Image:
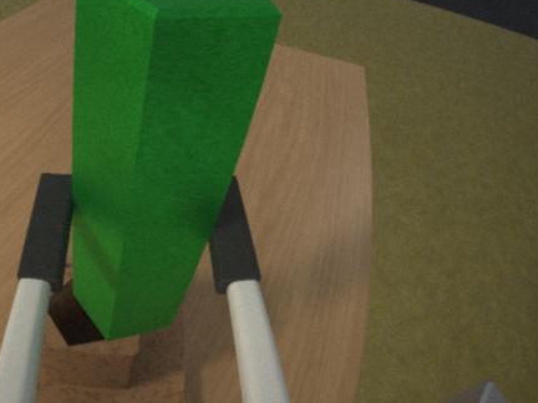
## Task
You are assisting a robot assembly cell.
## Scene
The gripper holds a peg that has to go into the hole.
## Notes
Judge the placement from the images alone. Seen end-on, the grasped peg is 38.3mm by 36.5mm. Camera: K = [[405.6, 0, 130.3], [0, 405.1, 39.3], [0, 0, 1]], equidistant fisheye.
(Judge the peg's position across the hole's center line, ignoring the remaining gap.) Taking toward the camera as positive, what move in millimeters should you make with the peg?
-7.7 mm
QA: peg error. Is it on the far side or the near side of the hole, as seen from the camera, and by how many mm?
Near side, 7.7 mm
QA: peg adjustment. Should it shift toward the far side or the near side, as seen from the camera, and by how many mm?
Far side, 7.7 mm
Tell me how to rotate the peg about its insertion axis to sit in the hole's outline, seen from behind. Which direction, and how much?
Clockwise, 2 degrees
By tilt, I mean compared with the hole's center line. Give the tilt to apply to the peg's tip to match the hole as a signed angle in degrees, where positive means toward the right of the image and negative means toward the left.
+2°
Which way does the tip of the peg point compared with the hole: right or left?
Left
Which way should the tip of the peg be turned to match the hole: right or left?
Right
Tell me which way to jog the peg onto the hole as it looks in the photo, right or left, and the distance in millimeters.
Left, 15.1 millimeters
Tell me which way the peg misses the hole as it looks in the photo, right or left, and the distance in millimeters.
Right, 15.1 millimeters
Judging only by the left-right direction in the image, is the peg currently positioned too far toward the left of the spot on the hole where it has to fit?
No
